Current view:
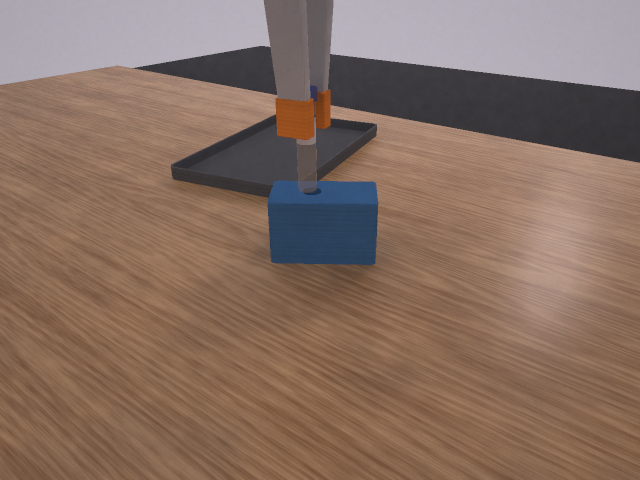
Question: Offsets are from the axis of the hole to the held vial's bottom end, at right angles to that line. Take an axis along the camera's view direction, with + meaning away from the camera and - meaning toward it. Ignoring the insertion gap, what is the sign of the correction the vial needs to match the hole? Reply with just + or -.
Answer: +
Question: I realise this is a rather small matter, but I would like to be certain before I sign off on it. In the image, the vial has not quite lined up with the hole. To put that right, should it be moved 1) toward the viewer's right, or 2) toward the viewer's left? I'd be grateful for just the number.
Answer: 1
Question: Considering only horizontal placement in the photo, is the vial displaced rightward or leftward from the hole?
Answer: It's displaced leftward.
